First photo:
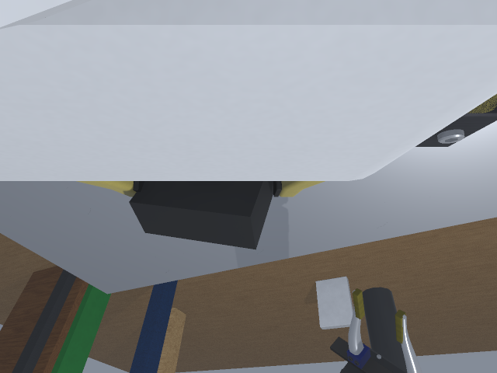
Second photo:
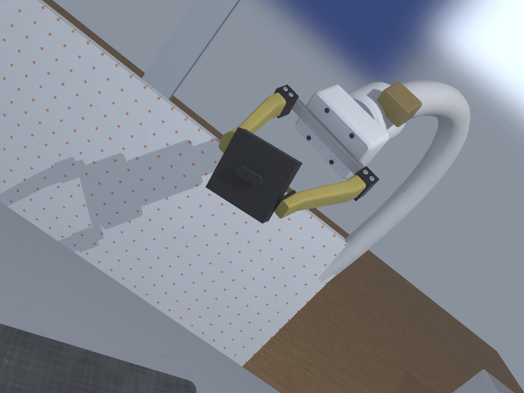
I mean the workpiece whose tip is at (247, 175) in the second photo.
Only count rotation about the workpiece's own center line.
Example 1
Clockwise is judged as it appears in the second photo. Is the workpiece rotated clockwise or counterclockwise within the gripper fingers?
counterclockwise
